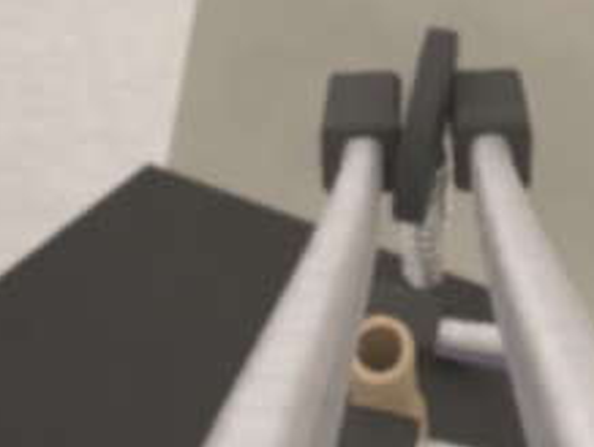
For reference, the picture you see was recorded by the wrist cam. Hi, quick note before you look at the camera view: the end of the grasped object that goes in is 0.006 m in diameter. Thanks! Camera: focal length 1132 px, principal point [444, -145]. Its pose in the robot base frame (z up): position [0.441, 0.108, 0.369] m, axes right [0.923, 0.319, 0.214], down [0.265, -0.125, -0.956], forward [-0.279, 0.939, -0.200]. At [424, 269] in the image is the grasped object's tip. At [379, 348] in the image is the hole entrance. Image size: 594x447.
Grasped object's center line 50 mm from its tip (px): [428, 86]
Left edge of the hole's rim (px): [355, 350]
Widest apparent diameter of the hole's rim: 49 px
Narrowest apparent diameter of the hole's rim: 47 px
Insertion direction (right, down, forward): [0.00, 0.73, 0.69]
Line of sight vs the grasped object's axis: 23 degrees
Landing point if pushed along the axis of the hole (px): [425, 297]
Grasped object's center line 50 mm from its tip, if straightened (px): [420, 67]

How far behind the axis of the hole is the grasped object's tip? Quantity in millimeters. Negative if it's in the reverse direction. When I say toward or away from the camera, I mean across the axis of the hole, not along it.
7.3

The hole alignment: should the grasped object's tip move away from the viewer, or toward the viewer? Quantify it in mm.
Toward, 7.3 mm

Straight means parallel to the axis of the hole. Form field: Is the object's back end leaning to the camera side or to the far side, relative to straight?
The back end leans 3° to the camera side.

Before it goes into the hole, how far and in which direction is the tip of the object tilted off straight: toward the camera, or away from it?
3° away from the camera

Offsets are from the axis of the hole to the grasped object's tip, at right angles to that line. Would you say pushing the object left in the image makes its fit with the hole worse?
No

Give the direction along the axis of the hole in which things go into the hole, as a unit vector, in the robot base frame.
[0.00, 0.55, -0.83]

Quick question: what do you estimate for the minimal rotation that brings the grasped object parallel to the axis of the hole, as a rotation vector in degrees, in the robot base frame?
[-2, -2, -1]

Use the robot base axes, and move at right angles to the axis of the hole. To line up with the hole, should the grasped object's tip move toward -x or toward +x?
-x
